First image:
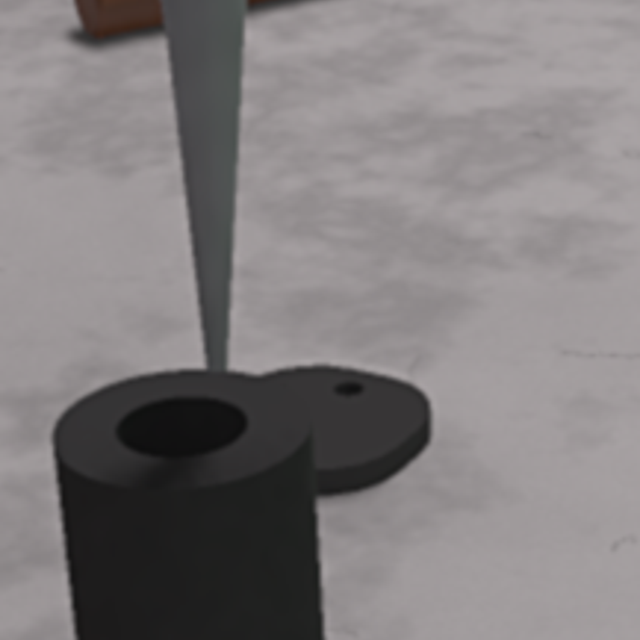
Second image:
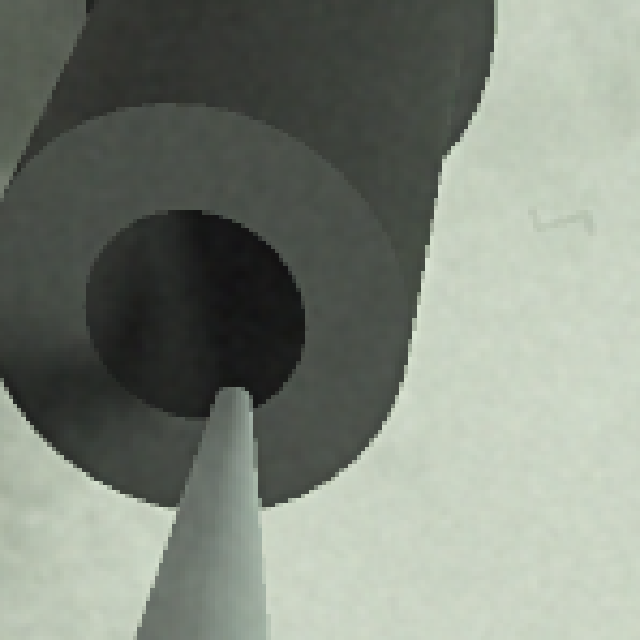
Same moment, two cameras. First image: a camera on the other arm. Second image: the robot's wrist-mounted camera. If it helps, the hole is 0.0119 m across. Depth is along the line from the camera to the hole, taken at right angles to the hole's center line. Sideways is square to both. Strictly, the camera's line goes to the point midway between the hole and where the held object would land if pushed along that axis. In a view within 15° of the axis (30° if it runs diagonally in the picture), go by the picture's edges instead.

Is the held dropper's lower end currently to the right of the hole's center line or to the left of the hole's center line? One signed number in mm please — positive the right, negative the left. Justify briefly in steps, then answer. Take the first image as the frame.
Tip at [216, 367], hole at [181, 426]
Gap along the axis ≈ 5.3 mm
Pushed straight in, it lands at [221, 421]
Its miss has a component of 39.6 px to the right
Scale that way ≈ 11.27 px/mm
Offset = 39.6 / 11.27 = 3.5 mm
So: 3.5
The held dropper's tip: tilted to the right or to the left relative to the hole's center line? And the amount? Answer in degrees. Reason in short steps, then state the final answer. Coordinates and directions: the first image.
Tip at [216, 367]
20 mm back along its center line: [209, 147]
If it were straight, that would be at [199, 152]
The difference has a component of 9.8 px to the right
At about 11.9 px/mm, that's 9.8 / 11.9 = 0.8 mm
Its tail end leans asin(0.8 / 20) = 2° that way, so its tip points to the left
So: 2 degrees left
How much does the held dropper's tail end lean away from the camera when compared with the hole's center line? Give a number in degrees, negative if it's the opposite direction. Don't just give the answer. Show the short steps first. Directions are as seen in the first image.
Tip at [216, 367]
20 mm back along its center line: [209, 147]
If it were straight, that would be at [199, 152]
The difference has a component of 4.4 px further from the camera
At about 4.49 px/mm, that's 4.4 / 4.49 = 1.0 mm
Its tail end leans asin(1.0 / 20) = 3° that way, so its tip points nearer to the camera
So: 3
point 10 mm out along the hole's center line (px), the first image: [172, 323]
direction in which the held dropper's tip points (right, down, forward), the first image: [0.03, 0.86, 0.50]
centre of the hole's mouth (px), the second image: [195, 317]
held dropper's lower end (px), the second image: [233, 403]
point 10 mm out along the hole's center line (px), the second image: [171, 393]
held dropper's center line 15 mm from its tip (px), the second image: [217, 529]
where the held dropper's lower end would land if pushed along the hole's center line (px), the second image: [244, 362]
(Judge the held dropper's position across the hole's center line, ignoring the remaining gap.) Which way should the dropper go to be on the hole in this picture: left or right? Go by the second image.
left
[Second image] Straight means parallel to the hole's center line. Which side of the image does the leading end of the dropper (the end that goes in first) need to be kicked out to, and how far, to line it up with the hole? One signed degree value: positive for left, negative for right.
-3°
